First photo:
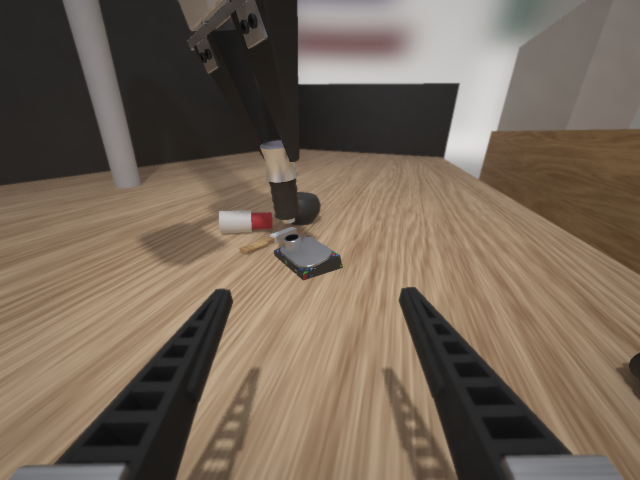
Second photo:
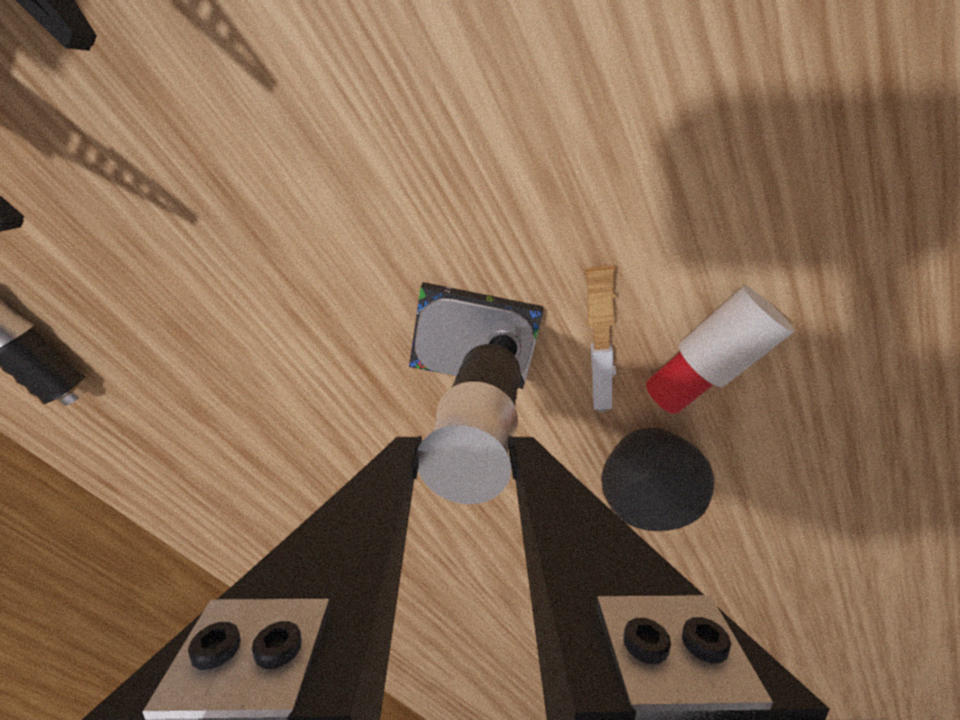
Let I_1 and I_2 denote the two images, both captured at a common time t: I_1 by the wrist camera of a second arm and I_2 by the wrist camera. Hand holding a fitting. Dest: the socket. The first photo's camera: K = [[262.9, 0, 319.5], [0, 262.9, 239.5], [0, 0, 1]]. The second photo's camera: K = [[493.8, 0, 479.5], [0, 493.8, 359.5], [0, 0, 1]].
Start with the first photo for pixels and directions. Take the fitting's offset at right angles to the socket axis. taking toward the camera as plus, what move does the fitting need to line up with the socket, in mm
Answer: -4 mm

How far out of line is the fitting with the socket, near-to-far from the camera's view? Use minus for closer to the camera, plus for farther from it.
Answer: -4 mm

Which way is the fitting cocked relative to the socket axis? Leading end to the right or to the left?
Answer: left

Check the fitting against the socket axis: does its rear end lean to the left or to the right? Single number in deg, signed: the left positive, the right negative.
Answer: -3

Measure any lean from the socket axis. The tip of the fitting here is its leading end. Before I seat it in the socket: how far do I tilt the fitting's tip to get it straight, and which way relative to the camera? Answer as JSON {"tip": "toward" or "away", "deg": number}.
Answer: {"tip": "toward", "deg": 5}
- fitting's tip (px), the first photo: (288, 220)
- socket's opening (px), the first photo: (291, 237)
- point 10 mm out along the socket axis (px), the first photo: (289, 227)
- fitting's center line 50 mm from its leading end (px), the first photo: (279, 162)
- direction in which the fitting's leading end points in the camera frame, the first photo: [0.07, 0.83, 0.55]
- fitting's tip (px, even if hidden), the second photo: (493, 363)
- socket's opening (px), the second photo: (502, 348)
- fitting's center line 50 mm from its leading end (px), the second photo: (471, 438)
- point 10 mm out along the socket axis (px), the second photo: (502, 358)
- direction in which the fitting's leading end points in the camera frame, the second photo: [0.15, -0.42, 0.90]
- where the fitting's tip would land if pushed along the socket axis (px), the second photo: (494, 344)
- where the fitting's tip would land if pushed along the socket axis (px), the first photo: (292, 239)

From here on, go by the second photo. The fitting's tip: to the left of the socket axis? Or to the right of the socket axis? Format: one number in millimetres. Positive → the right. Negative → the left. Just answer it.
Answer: -3

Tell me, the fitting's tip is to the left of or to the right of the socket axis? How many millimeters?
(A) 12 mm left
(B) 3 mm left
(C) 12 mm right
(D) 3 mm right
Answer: B

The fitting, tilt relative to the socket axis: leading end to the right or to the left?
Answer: right

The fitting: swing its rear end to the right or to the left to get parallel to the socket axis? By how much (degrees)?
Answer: right, 6°
